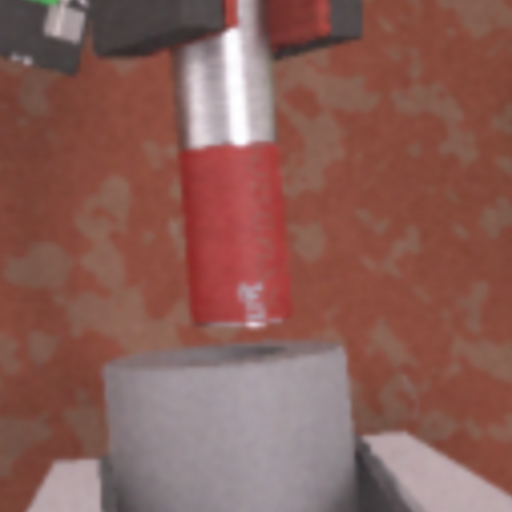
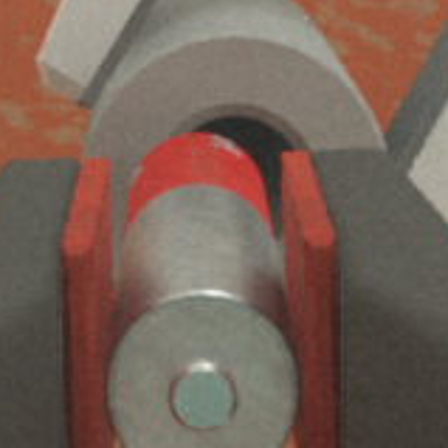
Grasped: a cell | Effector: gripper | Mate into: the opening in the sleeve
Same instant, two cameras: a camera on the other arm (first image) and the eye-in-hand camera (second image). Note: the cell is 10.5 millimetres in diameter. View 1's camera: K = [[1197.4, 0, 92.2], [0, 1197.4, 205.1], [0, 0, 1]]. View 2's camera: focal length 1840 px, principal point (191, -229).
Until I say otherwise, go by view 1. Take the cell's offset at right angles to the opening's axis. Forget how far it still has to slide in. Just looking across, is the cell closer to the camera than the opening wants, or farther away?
farther away
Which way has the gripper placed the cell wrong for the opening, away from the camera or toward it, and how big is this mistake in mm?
Away from the camera, 2 mm.
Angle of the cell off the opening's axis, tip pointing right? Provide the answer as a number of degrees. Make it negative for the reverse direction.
-1
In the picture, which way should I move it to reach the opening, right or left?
left
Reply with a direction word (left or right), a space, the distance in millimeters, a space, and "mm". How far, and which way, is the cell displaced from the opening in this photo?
right 2 mm
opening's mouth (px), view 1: (222, 353)
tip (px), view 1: (241, 322)
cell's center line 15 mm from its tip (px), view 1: (230, 179)
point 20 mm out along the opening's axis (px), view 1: (204, 159)
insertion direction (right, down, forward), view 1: [0.09, 1.00, -0.04]
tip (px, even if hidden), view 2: (196, 200)
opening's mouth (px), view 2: (235, 188)
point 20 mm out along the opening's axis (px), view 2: (247, 254)
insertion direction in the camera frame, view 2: [-0.02, 0.00, 1.00]
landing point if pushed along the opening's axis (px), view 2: (195, 192)
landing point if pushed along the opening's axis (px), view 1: (244, 350)
